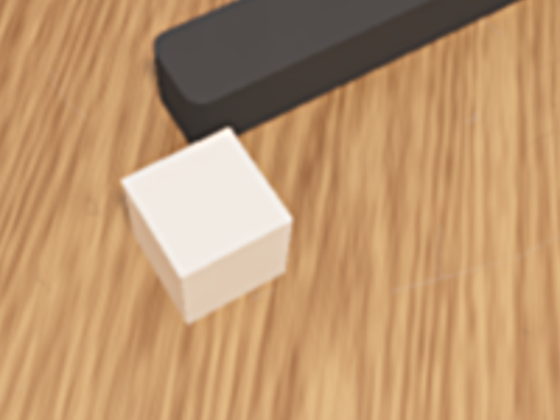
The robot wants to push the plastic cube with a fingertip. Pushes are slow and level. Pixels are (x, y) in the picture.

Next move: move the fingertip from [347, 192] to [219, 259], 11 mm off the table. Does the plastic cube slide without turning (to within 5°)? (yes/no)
no
